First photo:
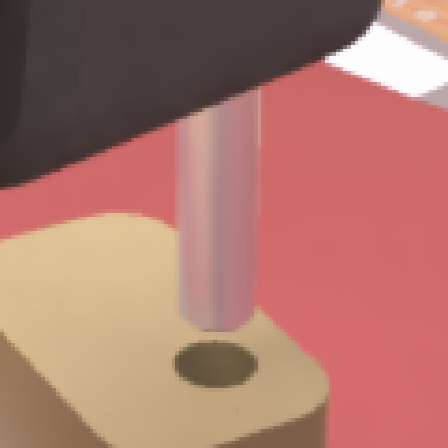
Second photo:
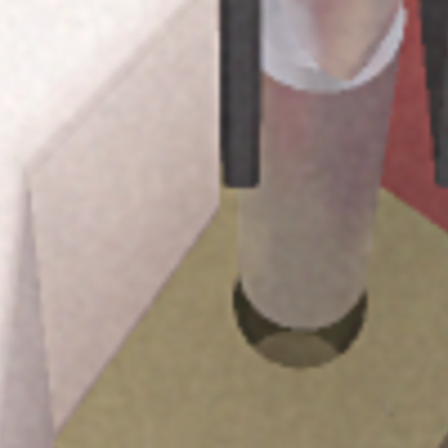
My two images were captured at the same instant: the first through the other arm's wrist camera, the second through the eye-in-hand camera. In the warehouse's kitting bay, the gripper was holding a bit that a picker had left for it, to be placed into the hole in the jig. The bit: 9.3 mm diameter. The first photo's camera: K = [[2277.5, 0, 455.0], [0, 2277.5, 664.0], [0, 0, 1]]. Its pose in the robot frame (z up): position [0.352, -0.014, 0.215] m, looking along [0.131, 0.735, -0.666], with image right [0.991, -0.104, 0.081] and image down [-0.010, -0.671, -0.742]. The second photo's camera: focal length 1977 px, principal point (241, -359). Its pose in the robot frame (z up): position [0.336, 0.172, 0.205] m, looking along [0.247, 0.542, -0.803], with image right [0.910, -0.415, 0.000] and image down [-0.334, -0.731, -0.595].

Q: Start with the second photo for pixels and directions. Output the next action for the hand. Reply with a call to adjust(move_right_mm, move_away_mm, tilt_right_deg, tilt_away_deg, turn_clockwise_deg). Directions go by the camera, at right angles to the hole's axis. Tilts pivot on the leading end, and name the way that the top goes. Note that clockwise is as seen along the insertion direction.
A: adjust(0.0, 0.0, 0, 0, 0)
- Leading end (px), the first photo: (216, 314)
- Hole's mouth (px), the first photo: (215, 364)
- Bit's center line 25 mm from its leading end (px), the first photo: (219, 123)
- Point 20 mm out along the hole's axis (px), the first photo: (217, 218)
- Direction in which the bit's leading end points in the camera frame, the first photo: [-0.08, 0.74, 0.66]
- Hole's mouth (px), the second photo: (300, 300)
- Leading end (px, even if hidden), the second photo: (302, 268)
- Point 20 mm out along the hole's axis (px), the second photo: (307, 201)
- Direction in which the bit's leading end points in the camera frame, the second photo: [0.00, 0.60, 0.80]
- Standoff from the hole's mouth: 7 mm
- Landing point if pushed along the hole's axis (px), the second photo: (300, 300)
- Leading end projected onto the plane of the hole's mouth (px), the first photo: (215, 364)
